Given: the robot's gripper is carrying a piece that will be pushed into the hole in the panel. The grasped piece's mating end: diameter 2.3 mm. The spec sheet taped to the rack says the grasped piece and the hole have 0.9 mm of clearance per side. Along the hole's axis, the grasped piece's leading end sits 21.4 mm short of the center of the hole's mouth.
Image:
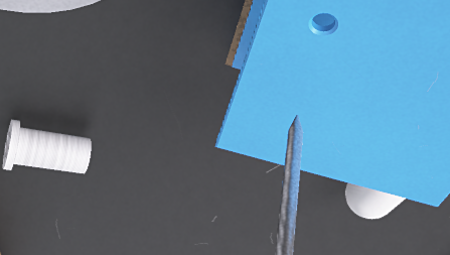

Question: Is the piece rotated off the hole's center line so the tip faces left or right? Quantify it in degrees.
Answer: 0°
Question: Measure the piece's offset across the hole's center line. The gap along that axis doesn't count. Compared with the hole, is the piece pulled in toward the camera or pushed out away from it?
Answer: Pushed out
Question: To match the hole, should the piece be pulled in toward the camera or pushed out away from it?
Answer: Pulled in
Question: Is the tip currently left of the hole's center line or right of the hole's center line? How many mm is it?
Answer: left, 3 mm
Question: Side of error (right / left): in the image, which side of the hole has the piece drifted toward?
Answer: Left
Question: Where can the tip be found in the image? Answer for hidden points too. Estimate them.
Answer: (297, 115)
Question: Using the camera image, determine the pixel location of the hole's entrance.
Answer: (323, 24)
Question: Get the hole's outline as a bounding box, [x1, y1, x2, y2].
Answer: [311, 15, 335, 33]
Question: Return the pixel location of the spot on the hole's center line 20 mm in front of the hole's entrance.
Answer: (318, 104)
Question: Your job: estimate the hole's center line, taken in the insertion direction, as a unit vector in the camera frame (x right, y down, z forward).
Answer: [0.21, -0.70, 0.69]
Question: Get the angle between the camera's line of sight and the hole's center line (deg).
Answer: 39°
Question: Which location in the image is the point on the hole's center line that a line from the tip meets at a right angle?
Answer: (317, 111)
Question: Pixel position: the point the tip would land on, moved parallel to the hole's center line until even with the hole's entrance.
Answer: (305, 29)
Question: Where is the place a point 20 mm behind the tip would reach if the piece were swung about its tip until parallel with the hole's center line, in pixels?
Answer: (286, 223)
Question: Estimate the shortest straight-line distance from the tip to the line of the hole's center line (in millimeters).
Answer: 3 mm
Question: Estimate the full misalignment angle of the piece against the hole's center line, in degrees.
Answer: 0°
